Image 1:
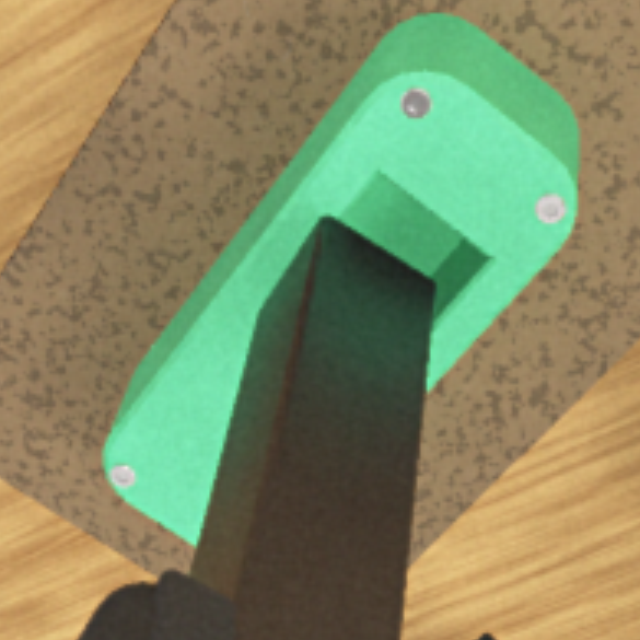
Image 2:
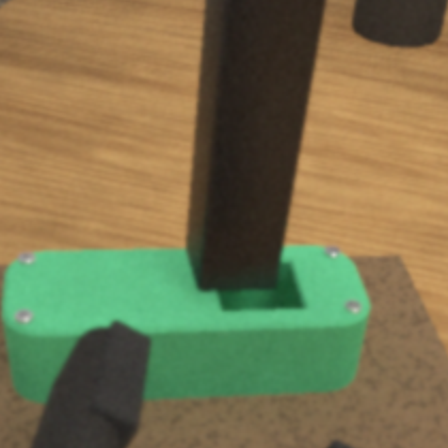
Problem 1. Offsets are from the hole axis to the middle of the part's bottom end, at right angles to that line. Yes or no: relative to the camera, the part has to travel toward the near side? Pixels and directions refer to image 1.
Yes
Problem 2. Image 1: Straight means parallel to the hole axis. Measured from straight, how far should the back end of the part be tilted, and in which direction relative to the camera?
2.1°, away from the camera
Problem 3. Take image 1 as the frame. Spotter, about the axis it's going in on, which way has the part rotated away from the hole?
Counterclockwise
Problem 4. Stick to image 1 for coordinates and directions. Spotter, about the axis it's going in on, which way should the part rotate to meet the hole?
Clockwise
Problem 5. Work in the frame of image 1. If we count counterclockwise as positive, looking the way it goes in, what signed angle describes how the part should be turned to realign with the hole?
-4.1°
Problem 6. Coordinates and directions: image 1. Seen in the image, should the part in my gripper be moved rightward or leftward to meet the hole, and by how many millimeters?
Rightward, 5.5 mm
